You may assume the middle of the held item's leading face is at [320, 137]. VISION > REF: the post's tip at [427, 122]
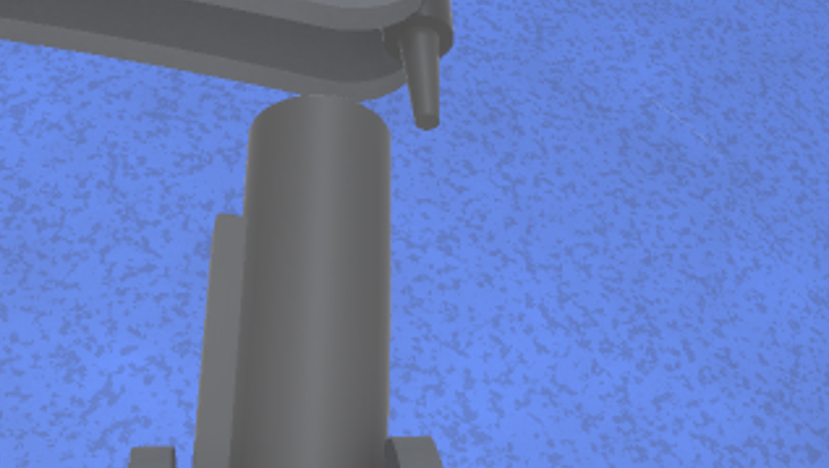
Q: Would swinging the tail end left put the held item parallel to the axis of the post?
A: no
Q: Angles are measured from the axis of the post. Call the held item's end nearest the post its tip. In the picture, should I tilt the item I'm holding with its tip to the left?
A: Yes
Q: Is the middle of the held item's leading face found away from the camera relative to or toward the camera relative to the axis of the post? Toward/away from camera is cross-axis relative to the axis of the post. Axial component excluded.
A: toward
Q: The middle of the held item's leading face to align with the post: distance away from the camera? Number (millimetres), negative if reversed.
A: +2.1
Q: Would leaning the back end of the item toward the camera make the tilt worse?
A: No
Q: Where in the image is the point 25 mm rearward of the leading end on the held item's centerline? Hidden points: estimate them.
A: [309, 394]
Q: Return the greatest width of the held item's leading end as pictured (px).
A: 143 px
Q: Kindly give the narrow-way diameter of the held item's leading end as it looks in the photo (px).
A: 87 px
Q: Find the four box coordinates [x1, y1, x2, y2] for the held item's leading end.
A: [249, 92, 391, 179]
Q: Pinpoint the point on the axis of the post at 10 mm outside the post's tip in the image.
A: [435, 211]
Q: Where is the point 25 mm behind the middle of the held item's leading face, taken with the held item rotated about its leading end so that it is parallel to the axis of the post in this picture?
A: [328, 389]
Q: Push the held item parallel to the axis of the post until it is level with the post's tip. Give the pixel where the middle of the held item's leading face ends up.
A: [319, 112]
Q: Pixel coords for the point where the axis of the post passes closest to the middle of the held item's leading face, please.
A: [429, 147]
